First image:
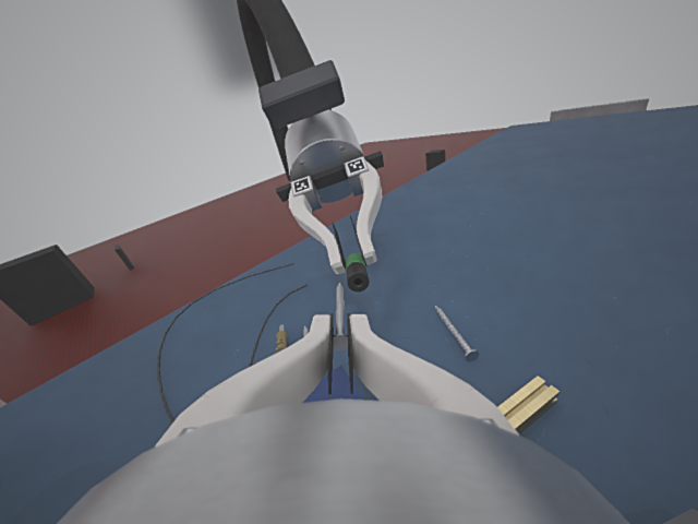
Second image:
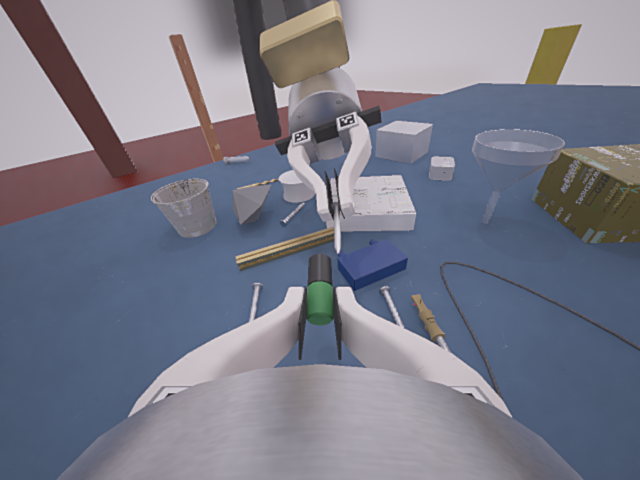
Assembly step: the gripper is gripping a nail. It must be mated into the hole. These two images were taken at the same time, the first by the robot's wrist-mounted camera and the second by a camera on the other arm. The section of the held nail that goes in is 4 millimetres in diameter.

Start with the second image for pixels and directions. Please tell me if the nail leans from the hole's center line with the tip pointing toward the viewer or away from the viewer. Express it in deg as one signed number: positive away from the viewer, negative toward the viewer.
-7
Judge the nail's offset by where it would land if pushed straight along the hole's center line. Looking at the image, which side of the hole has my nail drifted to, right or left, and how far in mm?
Right, 10 mm
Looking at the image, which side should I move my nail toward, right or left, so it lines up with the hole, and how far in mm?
Left, 10 mm
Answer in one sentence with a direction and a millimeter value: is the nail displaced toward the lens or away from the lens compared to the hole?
It is displaced 4 mm toward the lens.
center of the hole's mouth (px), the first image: (358, 282)
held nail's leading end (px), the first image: (339, 283)
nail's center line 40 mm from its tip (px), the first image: (340, 329)
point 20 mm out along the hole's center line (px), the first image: (360, 298)
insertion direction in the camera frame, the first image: [-0.04, -0.35, 0.94]
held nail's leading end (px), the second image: (338, 253)
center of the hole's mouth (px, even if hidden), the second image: (320, 260)
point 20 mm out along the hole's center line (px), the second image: (320, 235)
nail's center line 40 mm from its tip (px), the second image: (336, 213)
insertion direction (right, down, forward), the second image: [0.00, 0.74, -0.68]
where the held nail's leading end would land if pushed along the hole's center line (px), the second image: (338, 256)
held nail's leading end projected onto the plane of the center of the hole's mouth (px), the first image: (339, 281)
